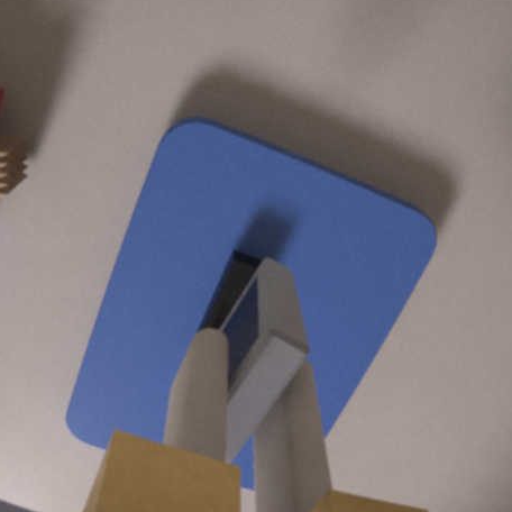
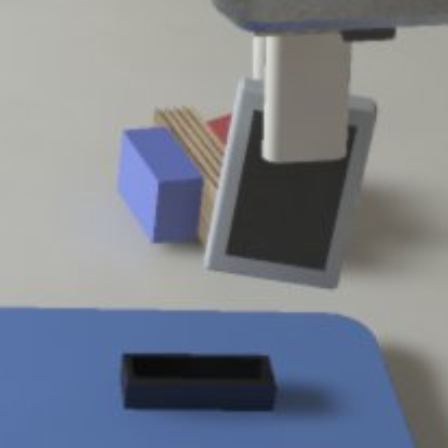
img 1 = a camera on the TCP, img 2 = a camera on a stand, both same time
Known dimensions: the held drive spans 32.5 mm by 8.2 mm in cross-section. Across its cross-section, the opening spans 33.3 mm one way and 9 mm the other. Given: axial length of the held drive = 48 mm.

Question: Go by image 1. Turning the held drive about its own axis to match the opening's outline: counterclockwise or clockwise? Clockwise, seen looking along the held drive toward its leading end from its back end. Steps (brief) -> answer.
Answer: Across its leading end, its midline runs from (235, 309) to (256, 321)
Matched to the opening, that would run from (235, 311) to (257, 320)
So it's rolled about 8° clockwise
Answer: Counterclockwise

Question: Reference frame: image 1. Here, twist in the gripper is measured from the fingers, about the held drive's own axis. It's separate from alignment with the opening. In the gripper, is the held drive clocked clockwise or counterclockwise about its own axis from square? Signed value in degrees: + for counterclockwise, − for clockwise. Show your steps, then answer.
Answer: Across its leading end, its midline runs from (235, 309) to (256, 321)
Square in the fingers, that would run from (235, 311) to (257, 320)
So it's rolled about 8° clockwise
Answer: -8

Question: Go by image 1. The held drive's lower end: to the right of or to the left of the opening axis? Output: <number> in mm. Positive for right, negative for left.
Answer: 4.4

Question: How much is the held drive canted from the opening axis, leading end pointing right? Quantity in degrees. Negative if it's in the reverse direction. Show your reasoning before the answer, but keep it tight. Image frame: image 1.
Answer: Leading end at (246, 315)
30 mm back along its center line: (244, 368)
If it were straight, that would be at (255, 384)
The difference has a component of 9.0 px left
At about 4.84 px/mm, that's 9.0 / 4.84 = 1.9 mm
Its back end leans asin(1.9 / 30) = 4° that way, so its leading end points right
Answer: 4

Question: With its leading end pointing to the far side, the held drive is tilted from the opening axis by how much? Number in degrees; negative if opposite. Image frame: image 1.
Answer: 8

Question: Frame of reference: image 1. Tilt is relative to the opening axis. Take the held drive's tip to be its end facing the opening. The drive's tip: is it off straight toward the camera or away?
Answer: Away, by 8°.

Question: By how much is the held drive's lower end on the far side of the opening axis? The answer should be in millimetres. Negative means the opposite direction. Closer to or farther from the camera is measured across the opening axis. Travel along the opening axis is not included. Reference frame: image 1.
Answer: -14.9

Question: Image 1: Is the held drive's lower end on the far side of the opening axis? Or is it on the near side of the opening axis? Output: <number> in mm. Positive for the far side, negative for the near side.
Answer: -14.9
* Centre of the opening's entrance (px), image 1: (230, 318)
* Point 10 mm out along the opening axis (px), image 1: (232, 335)
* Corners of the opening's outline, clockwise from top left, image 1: (237, 267), (266, 277), (224, 365), (197, 357)
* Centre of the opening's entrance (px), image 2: (199, 368)
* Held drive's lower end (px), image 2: (270, 274)
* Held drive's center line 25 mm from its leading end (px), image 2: (290, 180)
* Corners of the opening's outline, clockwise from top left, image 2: (130, 356), (262, 358), (268, 379), (133, 377)
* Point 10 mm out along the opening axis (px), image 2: (203, 334)
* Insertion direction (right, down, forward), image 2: [-0.07, 0.86, 0.50]
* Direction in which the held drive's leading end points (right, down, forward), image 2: [-0.15, 0.91, 0.38]
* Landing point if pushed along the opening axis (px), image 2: (257, 361)
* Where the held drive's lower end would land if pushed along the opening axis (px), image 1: (240, 273)

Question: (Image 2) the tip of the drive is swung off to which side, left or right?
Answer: left

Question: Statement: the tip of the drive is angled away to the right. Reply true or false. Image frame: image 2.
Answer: false

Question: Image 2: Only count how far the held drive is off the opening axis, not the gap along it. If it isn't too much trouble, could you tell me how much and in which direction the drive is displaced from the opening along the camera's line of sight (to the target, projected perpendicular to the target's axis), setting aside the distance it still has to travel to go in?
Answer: 6.1 mm away from the camera
